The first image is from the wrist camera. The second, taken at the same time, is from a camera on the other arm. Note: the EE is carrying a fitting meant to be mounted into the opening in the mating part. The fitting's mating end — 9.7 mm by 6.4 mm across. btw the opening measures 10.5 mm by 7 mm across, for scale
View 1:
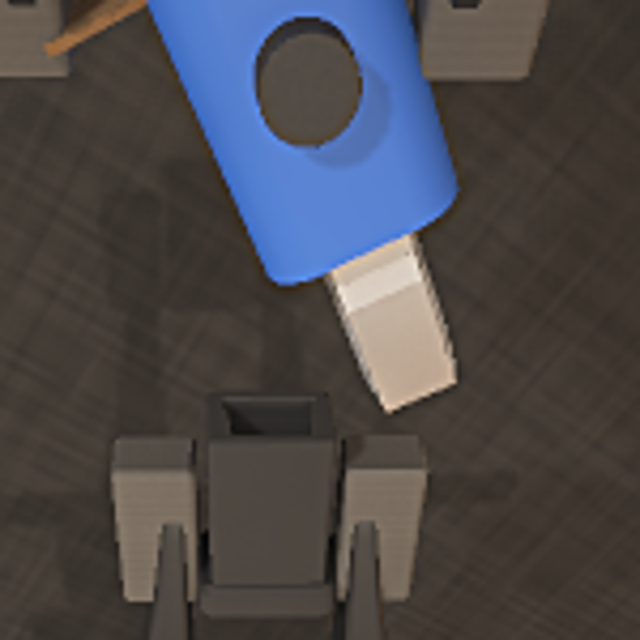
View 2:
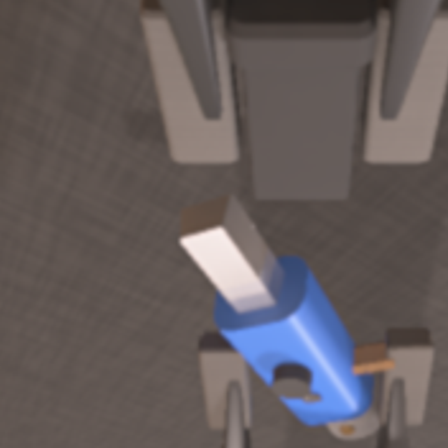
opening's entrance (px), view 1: [270, 415]
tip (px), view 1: [415, 382]
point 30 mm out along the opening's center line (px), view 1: [276, 130]
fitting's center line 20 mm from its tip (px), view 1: [353, 211]
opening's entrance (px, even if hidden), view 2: [300, 172]
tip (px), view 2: [202, 217]
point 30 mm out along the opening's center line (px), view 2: [300, 301]
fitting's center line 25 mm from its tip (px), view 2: [273, 312]
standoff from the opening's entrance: 5.9 mm
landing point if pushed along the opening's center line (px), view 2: [197, 187]
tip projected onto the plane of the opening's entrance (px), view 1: [409, 429]
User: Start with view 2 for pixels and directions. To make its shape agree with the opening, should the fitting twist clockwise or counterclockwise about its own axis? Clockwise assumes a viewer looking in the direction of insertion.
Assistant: clockwise
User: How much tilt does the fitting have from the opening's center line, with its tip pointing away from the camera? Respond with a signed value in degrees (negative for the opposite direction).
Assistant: 4
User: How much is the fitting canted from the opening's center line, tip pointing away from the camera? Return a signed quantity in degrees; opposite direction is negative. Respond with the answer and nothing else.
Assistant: 4
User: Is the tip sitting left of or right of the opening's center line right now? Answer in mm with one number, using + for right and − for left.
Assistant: -15.6
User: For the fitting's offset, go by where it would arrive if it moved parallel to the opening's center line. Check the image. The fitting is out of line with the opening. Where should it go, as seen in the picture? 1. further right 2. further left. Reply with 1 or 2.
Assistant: 1
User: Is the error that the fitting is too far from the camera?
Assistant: No
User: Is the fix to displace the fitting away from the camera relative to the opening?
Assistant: Yes
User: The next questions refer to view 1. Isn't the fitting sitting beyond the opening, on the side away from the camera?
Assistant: No
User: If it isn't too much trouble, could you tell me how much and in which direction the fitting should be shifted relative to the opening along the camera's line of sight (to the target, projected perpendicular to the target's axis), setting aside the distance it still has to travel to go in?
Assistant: 1.0 mm away from the camera
